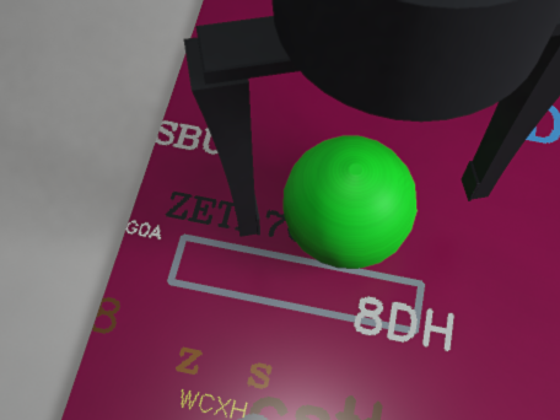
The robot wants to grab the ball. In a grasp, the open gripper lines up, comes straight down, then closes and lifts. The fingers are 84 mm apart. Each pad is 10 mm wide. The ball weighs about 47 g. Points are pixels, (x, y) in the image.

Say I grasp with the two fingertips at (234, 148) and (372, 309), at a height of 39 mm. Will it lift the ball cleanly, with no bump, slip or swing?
No.
